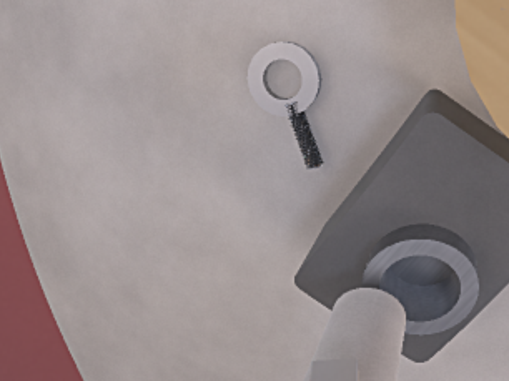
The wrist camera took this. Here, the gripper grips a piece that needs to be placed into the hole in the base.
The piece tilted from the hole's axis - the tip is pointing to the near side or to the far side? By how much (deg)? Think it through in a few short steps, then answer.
Tip at [368, 317]
20 mm back along its center line: [358, 354]
If it were straight, that would be at [358, 354]
The difference has a component of 0.0 px to the far side
At about 2.47 px/mm, that's 0.0 / 2.47 = 0.0 mm
Its rear end leans asin(0.0 / 20) = 0° that way
So: 0°
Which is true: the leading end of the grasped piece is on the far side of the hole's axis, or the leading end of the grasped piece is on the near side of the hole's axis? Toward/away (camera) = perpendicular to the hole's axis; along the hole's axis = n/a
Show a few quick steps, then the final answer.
Tip at [368, 317], hole at [419, 289]
Gap along the axis ≈ 5.4 mm
Pushed straight in, it lands at [371, 308]
Its miss has a component of 26.1 px to the far side
Scale that way ≈ 2.45 px/mm
Offset = 26.1 / 2.45 = 10.7 mm
So: far side
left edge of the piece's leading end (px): [332, 310]
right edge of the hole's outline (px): [460, 294]
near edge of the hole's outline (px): [426, 255]
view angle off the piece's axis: 36°
